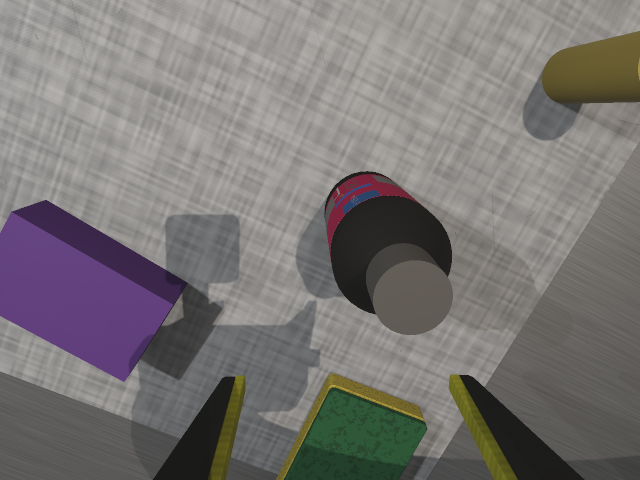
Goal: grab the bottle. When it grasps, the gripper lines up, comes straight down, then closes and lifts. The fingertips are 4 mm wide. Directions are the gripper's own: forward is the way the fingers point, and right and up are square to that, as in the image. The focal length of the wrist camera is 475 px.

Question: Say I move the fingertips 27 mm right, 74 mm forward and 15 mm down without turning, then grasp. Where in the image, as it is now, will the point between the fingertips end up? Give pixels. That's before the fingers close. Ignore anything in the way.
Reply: [398, 314]

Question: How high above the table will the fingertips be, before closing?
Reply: 119 mm

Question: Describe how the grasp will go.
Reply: It slips out as the fingers close.
